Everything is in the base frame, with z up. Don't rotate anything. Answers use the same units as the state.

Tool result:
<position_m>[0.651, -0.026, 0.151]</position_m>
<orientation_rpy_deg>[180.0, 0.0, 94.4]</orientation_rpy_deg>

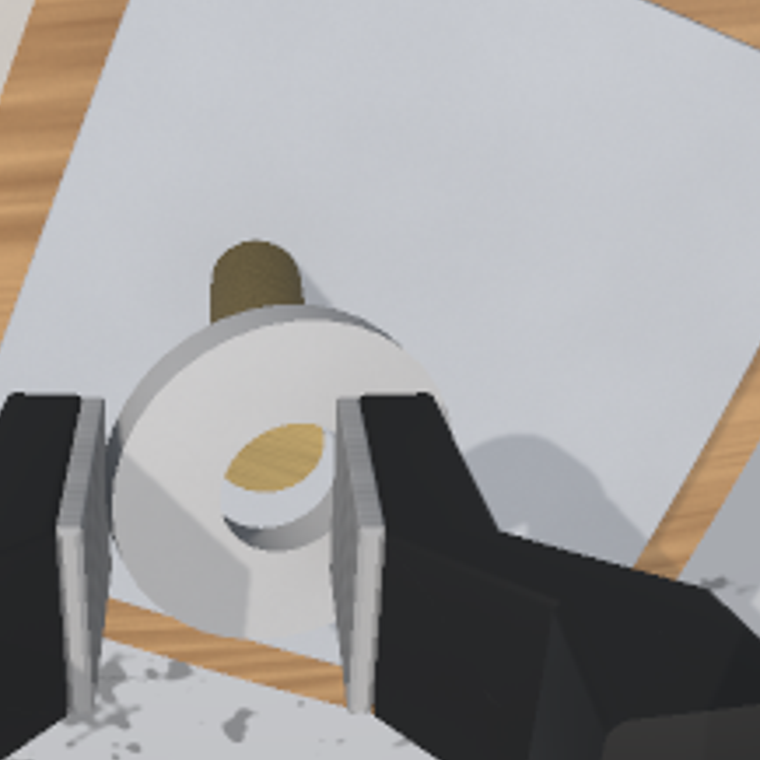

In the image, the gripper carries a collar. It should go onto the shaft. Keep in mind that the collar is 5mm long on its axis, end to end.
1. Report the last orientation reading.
[180.0, 0.0, 94.4]

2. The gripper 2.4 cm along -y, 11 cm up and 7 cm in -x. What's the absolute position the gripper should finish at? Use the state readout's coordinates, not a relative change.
[0.581, -0.050, 0.261]
